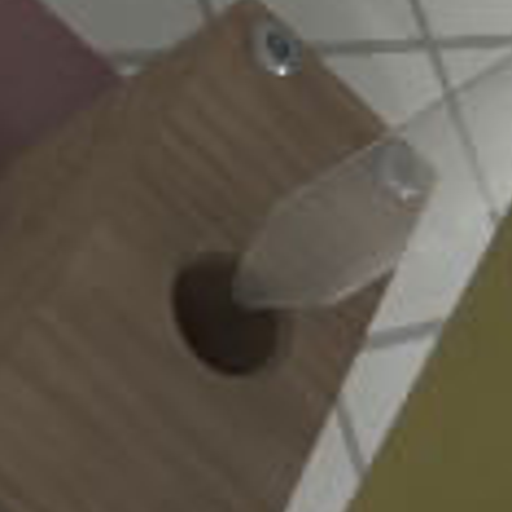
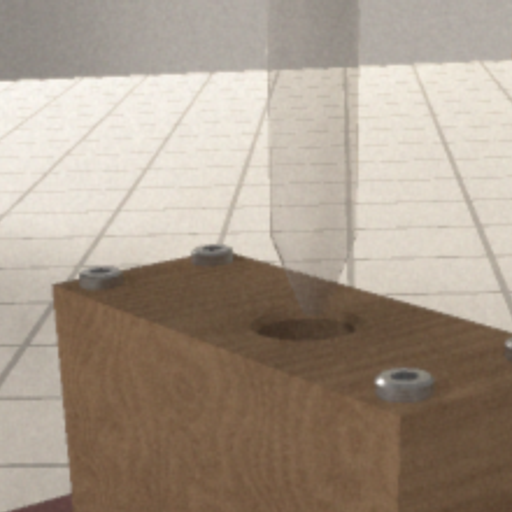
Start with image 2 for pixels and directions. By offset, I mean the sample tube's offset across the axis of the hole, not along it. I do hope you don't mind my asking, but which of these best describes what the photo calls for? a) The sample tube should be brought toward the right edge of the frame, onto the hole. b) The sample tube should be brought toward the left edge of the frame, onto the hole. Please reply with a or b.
b

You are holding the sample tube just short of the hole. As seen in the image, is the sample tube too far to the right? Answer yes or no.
Yes
